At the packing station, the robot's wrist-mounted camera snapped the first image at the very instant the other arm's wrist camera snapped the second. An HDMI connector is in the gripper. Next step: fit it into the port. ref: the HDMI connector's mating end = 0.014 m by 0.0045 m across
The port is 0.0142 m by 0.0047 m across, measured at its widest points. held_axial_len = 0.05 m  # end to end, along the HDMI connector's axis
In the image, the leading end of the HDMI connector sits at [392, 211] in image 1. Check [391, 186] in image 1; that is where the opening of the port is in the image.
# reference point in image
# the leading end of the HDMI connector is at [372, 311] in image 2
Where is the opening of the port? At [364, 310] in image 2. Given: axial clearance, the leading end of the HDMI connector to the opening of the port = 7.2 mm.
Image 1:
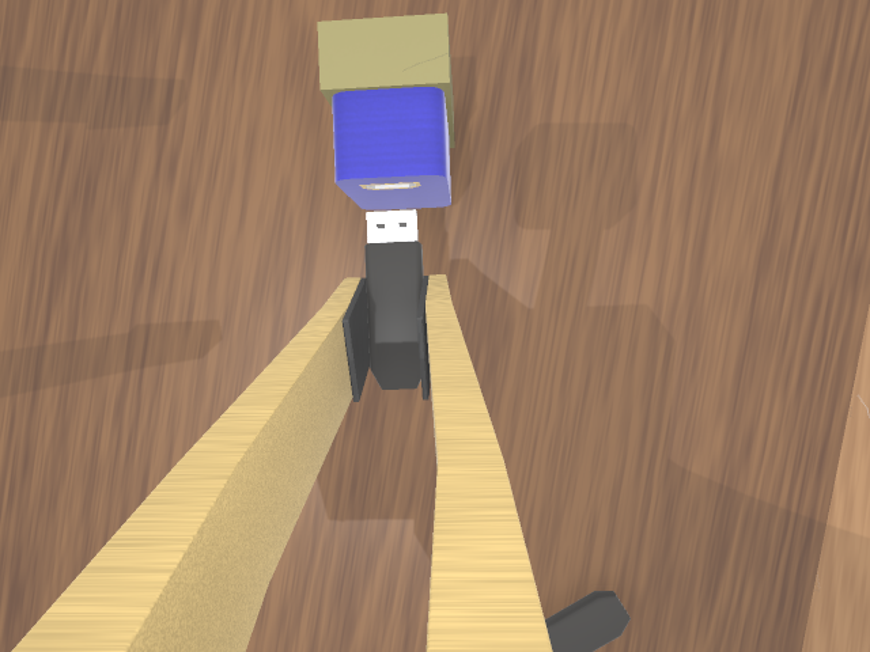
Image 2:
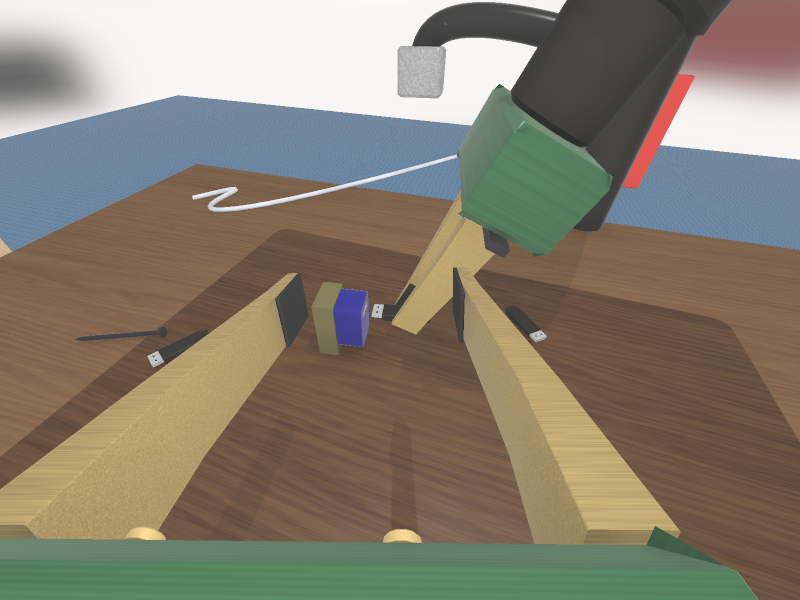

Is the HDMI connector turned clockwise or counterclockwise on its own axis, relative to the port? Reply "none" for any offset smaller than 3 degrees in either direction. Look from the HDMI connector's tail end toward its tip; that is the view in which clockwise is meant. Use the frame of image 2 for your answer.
none
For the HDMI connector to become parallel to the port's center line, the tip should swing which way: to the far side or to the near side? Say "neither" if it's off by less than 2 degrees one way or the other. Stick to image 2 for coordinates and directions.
neither
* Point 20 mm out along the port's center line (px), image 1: [393, 257]
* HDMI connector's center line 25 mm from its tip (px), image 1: [396, 299]
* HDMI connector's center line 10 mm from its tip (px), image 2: [384, 312]
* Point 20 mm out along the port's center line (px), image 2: [387, 312]
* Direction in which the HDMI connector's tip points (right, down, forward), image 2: [-0.99, -0.10, 0.06]
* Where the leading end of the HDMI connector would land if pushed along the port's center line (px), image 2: [364, 310]
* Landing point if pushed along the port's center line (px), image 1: [391, 186]
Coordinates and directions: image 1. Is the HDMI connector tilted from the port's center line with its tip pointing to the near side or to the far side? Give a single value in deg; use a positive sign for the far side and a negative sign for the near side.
0
